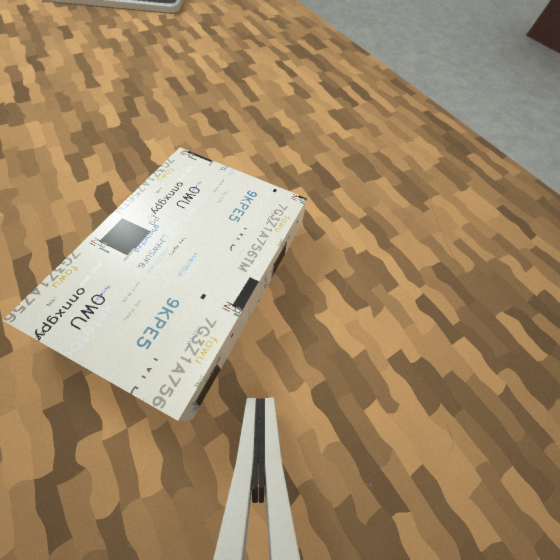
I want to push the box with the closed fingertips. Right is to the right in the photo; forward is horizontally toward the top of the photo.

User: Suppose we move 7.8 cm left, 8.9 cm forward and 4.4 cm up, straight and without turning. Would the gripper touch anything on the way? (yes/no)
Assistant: yes

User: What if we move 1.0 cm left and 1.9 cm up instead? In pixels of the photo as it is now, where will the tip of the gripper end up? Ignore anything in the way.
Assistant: [233, 403]
